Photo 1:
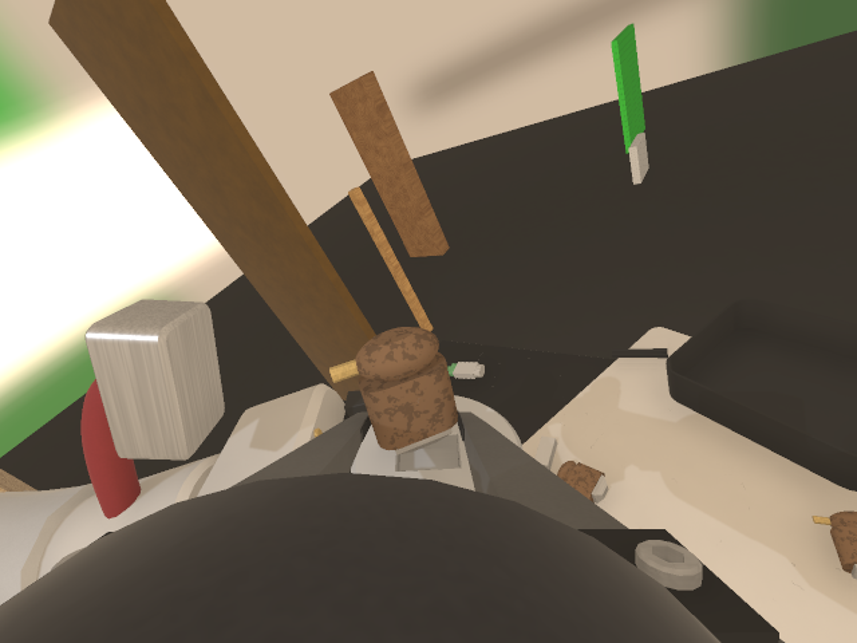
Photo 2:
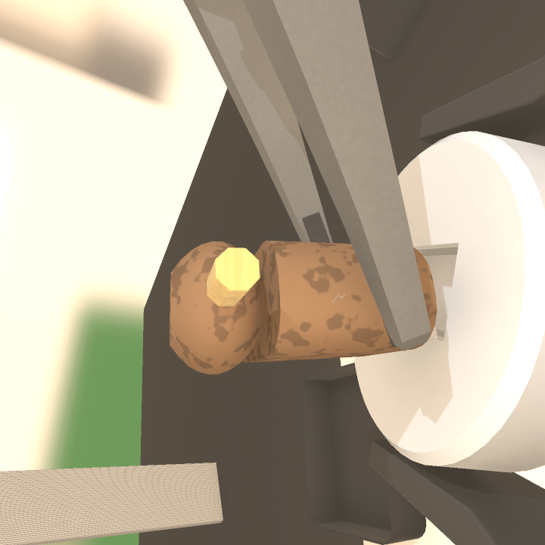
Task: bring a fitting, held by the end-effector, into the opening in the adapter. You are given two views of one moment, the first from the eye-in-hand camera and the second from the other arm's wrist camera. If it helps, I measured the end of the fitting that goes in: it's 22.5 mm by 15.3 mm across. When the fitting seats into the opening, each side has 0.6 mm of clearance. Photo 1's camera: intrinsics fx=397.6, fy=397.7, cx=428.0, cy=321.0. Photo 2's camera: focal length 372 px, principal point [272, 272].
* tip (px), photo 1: [421, 441]
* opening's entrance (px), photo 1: [427, 451]
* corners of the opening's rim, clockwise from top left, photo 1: [398, 436], [456, 433], [459, 466], [396, 470]
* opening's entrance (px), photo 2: [415, 287]
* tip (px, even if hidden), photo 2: [412, 306]
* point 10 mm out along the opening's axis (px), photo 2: [370, 280]
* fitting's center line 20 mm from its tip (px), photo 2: [321, 307]
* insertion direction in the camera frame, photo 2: [0.98, 0.15, 0.13]
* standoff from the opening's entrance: 1 mm
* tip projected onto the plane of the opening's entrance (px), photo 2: [418, 307]
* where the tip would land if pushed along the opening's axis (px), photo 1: [422, 443]
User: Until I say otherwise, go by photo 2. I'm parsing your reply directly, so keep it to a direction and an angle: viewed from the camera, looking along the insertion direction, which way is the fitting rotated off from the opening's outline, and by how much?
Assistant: counterclockwise 18°
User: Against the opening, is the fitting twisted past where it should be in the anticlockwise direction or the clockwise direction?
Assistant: anticlockwise
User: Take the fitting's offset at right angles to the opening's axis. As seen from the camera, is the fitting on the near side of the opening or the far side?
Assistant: near
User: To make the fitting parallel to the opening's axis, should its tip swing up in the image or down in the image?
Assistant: down
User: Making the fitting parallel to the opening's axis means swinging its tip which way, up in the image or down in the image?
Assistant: down
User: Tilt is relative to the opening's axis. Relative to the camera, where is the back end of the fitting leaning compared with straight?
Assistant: Toward the camera
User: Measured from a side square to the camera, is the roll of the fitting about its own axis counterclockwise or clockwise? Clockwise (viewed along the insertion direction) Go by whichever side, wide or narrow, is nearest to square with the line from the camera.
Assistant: counterclockwise
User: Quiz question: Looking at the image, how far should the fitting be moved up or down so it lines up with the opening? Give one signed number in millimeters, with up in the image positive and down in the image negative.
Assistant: +4 mm
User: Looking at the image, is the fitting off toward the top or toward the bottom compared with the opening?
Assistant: It's off toward the bottom of the image.
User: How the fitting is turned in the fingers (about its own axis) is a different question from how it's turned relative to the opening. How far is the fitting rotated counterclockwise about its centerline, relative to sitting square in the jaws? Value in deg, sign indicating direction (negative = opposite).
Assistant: 18
